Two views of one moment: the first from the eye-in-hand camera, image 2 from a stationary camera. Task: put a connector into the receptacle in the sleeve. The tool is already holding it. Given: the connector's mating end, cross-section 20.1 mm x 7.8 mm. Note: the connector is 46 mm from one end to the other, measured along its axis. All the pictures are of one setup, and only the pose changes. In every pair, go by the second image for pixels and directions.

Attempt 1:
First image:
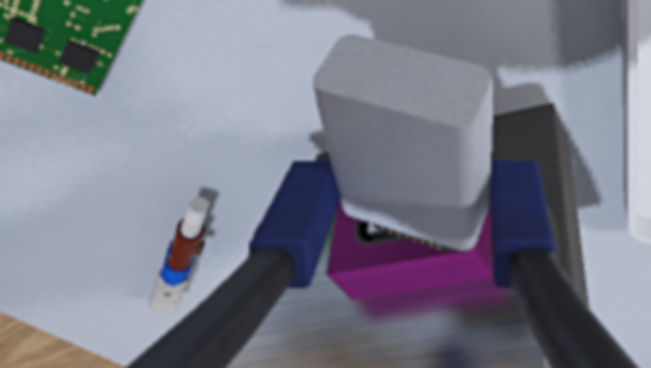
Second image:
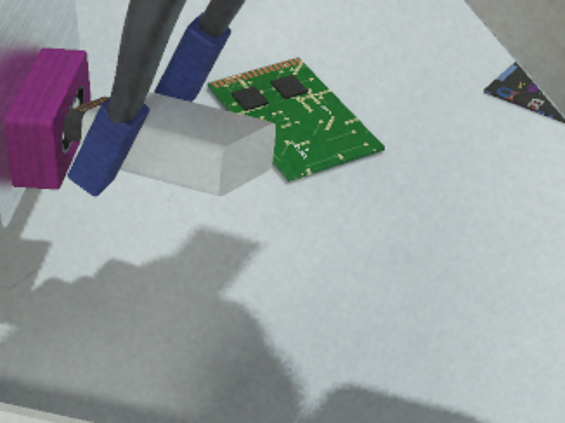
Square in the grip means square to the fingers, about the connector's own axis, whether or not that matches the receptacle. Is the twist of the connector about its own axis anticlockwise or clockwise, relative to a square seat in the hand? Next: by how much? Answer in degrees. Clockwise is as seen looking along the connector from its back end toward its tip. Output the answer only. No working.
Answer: 18 deg clockwise
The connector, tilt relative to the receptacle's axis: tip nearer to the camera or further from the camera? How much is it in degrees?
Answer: 17 deg further

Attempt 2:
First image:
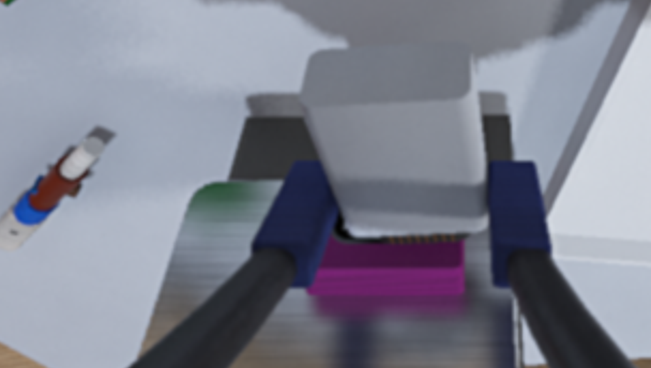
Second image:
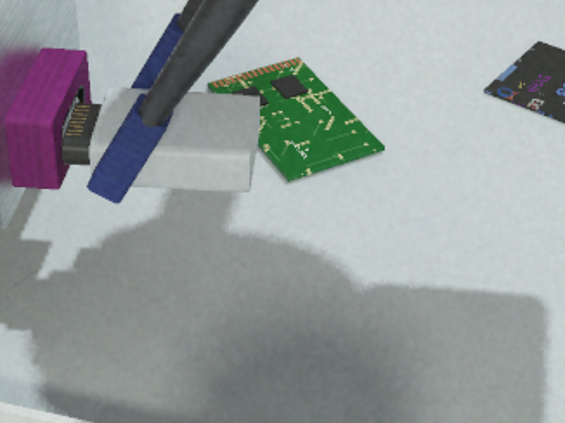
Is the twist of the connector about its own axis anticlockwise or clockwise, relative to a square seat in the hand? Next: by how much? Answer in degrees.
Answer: 0 deg
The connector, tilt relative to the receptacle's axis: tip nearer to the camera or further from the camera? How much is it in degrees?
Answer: 4 deg nearer
